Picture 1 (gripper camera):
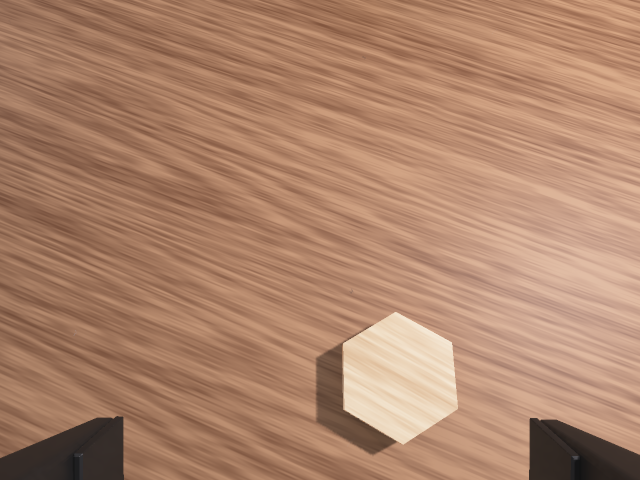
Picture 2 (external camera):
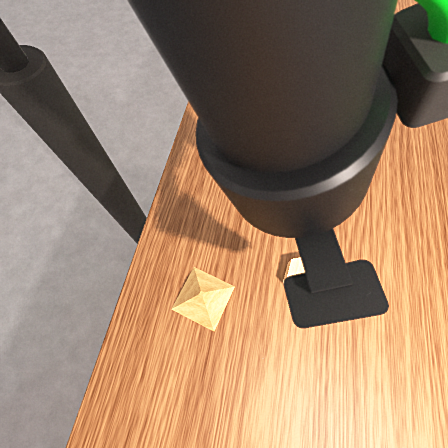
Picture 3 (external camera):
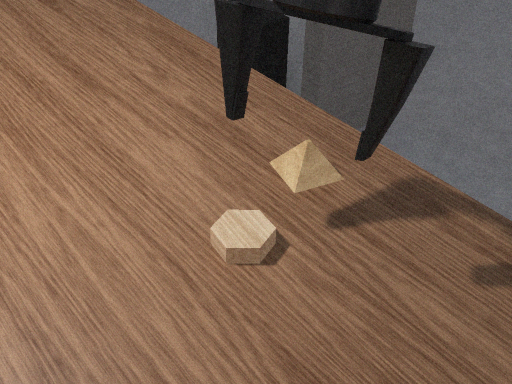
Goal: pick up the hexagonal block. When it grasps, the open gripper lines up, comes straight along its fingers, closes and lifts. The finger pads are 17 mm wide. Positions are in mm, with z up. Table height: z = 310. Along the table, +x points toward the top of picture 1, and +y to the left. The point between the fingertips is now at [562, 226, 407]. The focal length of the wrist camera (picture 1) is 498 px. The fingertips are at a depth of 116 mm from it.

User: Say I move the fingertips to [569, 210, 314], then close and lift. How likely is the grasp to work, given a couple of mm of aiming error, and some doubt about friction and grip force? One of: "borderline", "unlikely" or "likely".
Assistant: borderline
